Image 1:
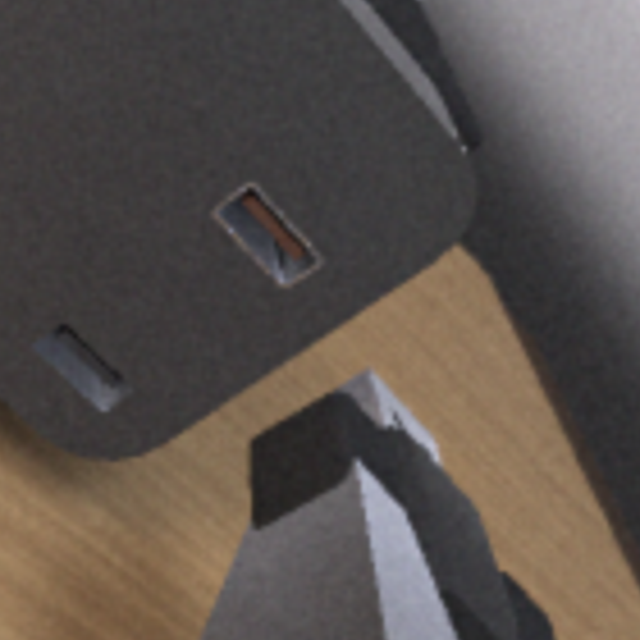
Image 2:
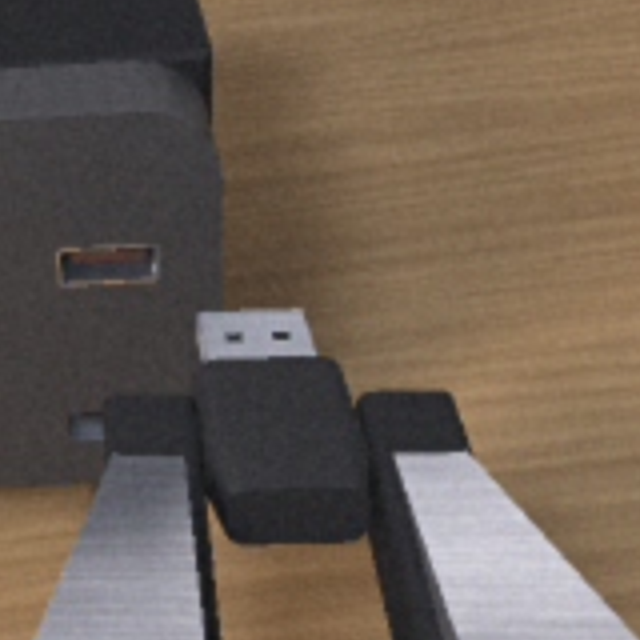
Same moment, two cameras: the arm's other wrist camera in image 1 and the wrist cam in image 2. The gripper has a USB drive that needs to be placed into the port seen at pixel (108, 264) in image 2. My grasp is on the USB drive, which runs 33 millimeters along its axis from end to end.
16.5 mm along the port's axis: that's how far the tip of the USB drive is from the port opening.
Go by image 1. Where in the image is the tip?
(383, 414)

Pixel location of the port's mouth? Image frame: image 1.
(268, 236)

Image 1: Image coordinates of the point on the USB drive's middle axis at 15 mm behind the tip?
(410, 508)

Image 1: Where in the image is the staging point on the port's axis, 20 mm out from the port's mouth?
(290, 341)

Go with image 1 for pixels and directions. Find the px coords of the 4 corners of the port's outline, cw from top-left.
(215, 212), (251, 186), (319, 261), (284, 285)

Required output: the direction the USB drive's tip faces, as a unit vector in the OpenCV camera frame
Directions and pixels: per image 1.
[0.00, -0.56, 0.83]

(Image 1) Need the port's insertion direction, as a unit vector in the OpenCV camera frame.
[0.01, -0.57, 0.82]

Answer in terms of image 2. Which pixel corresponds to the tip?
(249, 325)

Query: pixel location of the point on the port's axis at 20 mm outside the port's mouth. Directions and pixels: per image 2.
(117, 354)

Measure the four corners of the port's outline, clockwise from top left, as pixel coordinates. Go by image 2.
(59, 252), (156, 246), (156, 277), (61, 283)

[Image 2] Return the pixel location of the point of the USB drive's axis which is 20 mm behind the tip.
(276, 431)

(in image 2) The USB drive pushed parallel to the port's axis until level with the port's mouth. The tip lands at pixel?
(232, 253)

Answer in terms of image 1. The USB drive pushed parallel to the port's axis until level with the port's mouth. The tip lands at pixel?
(358, 325)

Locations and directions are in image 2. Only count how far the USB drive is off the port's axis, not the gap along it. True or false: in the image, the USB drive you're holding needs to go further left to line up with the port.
True

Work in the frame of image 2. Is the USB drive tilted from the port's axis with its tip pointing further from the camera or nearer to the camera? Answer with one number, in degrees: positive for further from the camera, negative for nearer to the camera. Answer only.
0

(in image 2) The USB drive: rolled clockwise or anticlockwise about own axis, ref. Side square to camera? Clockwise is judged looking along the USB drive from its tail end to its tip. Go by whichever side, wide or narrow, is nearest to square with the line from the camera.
Clockwise

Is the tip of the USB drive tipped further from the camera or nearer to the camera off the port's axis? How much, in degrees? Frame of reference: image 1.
0°
